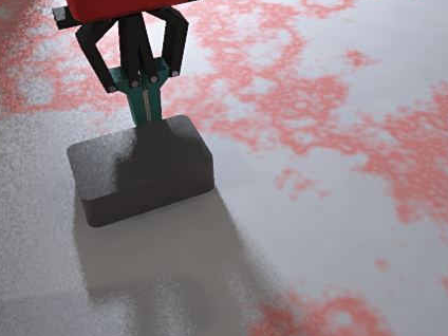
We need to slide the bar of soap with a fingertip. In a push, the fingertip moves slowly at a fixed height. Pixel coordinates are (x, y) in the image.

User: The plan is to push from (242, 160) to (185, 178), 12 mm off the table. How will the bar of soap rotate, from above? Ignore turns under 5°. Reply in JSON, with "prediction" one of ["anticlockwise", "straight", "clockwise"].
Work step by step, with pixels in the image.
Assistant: In the image, it goes mostly left.
The center of mass is at (141, 167).
The push's line passes below the center of mass.
Pushing left, below the center of mass, turns it clockwise.
Answer: {"prediction": "clockwise"}
